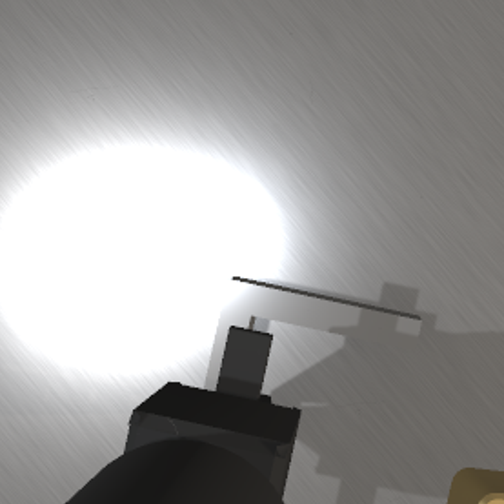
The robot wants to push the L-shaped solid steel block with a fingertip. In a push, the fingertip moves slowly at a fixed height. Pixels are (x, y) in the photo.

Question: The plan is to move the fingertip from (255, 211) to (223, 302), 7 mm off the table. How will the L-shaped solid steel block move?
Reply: It slides, and turns counterclockwise by about 20° (seen from above).
